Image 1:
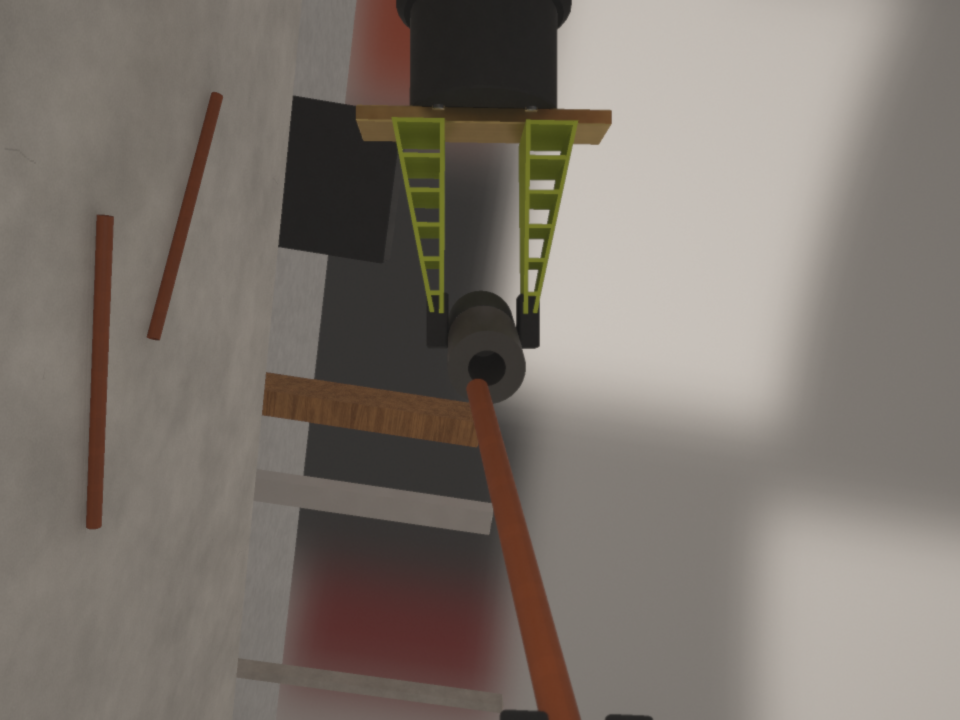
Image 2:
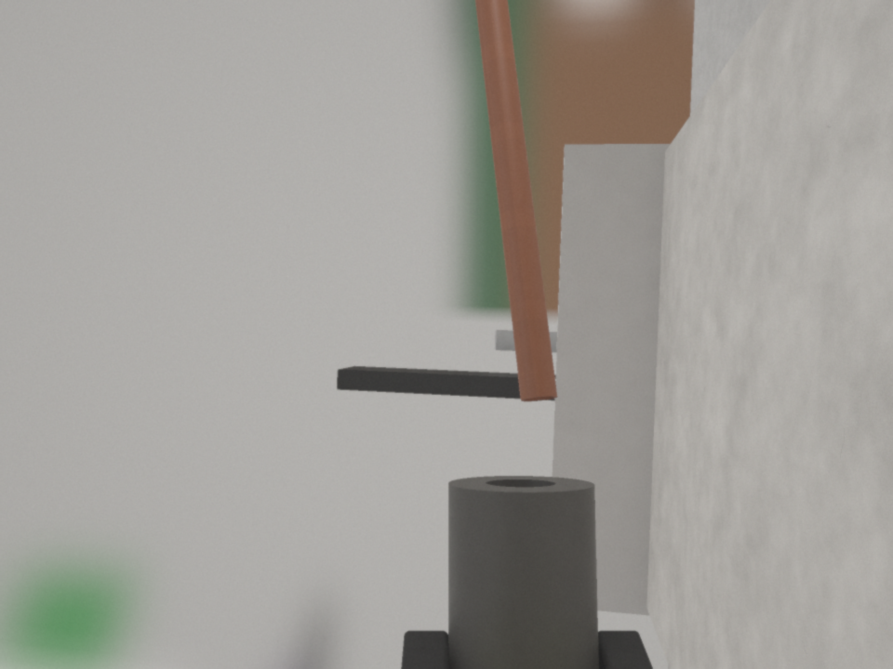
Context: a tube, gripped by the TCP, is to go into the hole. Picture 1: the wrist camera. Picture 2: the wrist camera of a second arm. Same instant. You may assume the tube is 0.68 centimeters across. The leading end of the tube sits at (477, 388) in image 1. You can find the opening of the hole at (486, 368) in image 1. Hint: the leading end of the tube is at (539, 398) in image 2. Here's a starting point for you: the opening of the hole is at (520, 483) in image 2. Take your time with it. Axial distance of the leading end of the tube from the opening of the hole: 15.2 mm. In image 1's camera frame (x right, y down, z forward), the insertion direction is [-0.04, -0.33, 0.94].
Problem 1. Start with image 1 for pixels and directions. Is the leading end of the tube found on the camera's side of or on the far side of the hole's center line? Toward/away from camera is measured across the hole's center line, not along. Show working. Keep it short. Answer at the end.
Image 1: tip at (477, 388), hole at (486, 368)
Image 2: tip at (539, 398), hole at (520, 483)
Let g be the gap along the axis, d the offset away from image 1's camera, and s the offset to the right in image 1
s ≈ -3.9 mm
In image 1 it looks 5.8 mm out along the axis: 0.35 g + 0.94 d + 0.02 s = 5.8
In image 2 it looks 15.3 mm out along the axis: 0.99 g + 0.11 d - 0.03 s = 15.3
Solving: g = 15.3 mm, d = 0.6 mm
Answer: far side

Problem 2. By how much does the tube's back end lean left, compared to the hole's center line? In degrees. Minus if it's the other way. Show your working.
Tip at (477, 388)
50 mm back along its center line: (501, 483)
If it were straight, that would be at (484, 463)
The difference has a component of 14.5 px right
At about 4.01 px/mm, that's 14.5 / 4.01 = 3.6 mm
Its back end leans asin(3.6 / 50) = 4° that way, so its tip points left
Answer: -4

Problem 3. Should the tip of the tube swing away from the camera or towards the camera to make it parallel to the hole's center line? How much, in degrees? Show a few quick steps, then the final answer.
If it were straight, the tube would be seen about 22° from end-on
It's seen about 29° from end-on
Its back end leans 29 - 22 = 7° away from the camera, so its tip points towards the camera
Answer: 7 degrees away

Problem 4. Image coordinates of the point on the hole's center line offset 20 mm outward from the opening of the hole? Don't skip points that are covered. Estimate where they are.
(490, 390)

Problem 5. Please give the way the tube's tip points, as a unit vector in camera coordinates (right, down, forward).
[-0.12, -0.44, 0.89]

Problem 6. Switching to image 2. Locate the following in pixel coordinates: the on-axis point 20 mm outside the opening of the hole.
(519, 372)

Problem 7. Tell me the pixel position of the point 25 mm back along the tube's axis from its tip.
(523, 271)

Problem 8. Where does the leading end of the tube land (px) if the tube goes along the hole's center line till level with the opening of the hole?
(540, 482)

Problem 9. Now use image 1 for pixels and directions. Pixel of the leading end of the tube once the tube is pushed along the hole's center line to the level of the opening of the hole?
(475, 371)

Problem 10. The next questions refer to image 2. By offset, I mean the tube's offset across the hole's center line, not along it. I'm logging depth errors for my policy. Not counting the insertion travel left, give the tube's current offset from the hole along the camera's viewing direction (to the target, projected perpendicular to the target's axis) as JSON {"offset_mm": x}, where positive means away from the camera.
{"offset_mm": 1.6}

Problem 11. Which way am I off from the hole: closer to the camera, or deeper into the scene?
Deeper into the scene.
